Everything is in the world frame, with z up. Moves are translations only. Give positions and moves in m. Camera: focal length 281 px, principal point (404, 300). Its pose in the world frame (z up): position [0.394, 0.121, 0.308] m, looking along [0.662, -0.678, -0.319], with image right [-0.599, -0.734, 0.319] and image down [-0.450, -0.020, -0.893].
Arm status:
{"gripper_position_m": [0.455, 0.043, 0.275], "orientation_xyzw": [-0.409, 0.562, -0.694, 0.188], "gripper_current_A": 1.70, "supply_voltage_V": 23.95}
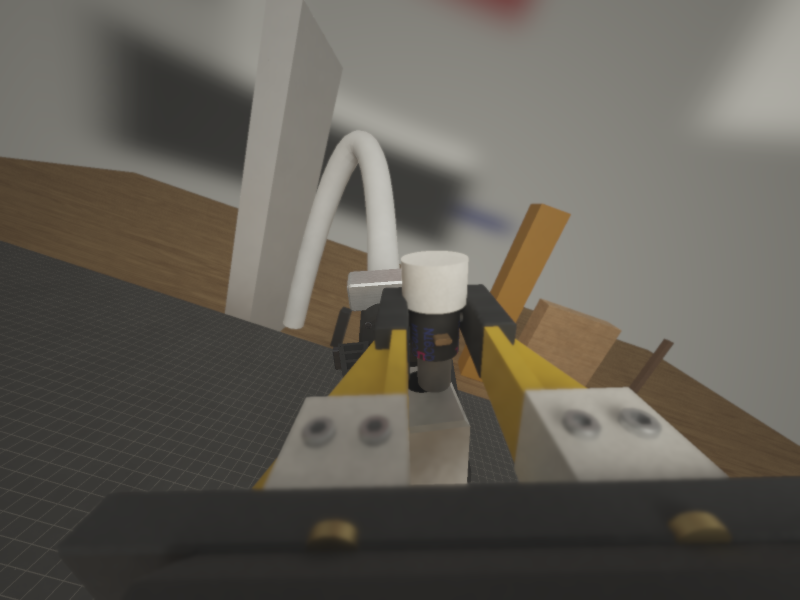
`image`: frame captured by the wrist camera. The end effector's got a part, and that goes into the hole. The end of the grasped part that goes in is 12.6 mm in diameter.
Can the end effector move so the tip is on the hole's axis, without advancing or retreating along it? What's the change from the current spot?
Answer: [0.005, 0.002, -0.002]
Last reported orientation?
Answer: [-0.409, 0.562, -0.694, 0.188]
